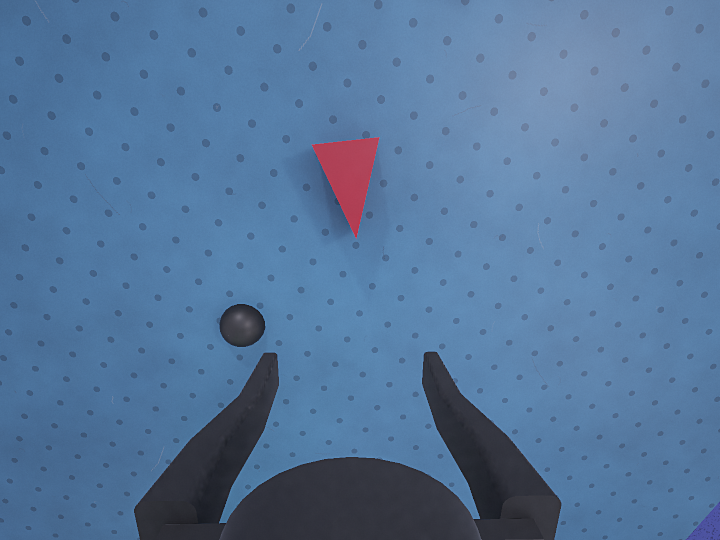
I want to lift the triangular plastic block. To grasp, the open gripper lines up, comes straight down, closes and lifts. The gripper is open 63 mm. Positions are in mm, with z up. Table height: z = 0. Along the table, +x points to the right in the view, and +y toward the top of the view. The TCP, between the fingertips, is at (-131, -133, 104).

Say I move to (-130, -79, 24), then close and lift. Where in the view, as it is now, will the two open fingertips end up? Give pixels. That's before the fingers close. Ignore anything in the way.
(299, 217) and (403, 218)

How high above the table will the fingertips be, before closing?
24 mm

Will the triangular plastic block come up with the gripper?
Yes.

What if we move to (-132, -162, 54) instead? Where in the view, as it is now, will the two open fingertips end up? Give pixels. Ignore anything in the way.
(295, 366) and (402, 366)

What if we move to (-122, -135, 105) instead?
(297, 373) and (442, 372)

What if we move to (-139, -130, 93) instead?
(264, 350) and (401, 349)

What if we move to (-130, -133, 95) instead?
(284, 359) and (421, 359)

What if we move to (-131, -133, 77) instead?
(288, 340) and (412, 340)

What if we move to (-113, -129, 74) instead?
(324, 330) and (447, 330)

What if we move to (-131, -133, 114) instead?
(272, 383) and (426, 382)

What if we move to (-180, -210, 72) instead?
(211, 459) and (321, 457)
